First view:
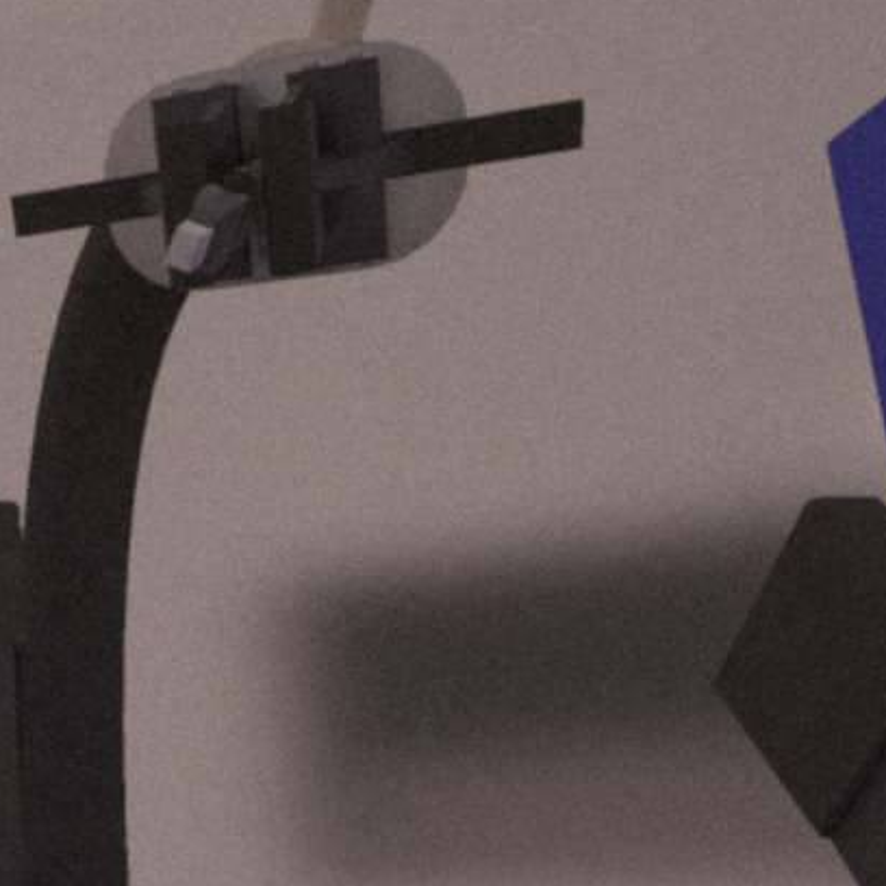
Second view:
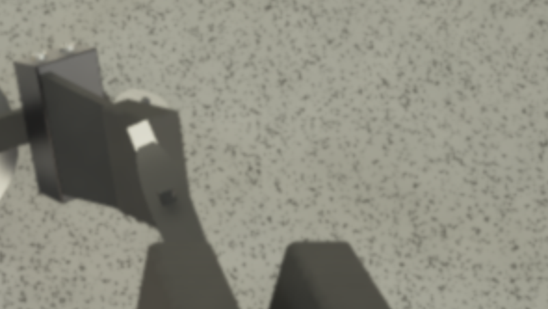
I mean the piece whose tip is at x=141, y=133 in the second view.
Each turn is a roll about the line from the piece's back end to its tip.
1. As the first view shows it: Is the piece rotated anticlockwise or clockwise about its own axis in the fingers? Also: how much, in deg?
Clockwise, 27 deg
